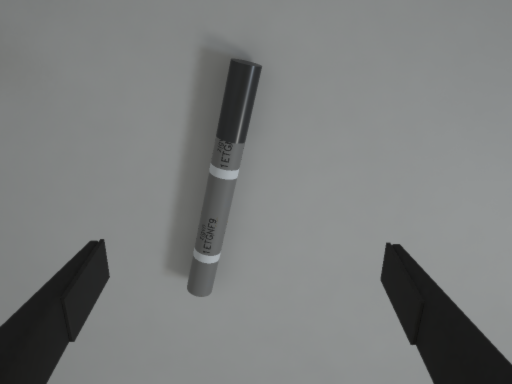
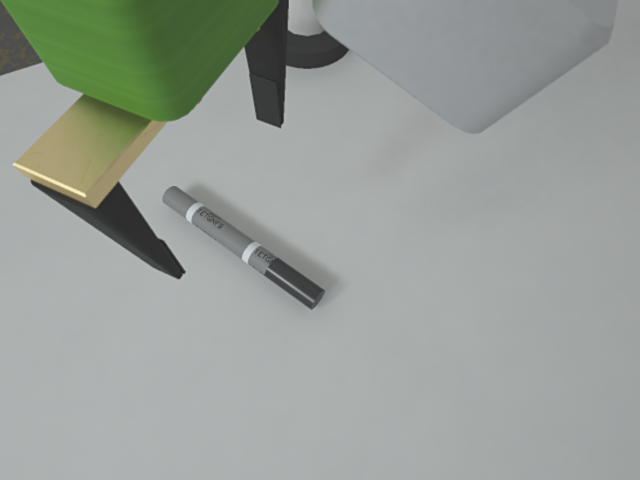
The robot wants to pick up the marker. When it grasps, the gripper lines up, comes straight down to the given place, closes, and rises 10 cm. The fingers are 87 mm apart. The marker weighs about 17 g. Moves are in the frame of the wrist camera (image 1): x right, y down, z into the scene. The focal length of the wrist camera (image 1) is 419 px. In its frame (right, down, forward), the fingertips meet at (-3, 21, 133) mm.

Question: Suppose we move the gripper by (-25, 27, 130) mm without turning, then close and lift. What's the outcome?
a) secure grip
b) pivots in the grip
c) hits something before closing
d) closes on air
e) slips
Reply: a

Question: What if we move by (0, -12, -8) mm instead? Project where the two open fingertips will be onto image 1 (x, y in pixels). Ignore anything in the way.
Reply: (97, 221) and (391, 224)

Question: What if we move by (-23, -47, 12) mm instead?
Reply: (53, 117) and (306, 120)

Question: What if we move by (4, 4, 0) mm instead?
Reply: (120, 269) and (395, 272)

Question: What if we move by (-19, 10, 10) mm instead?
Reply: (59, 283) and (317, 286)

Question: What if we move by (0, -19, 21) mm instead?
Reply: (127, 196) and (364, 199)

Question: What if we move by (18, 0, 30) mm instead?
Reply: (182, 246) and (407, 248)

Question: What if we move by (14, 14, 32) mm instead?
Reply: (171, 281) and (392, 284)

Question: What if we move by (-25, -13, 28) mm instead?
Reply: (68, 212) and (296, 215)
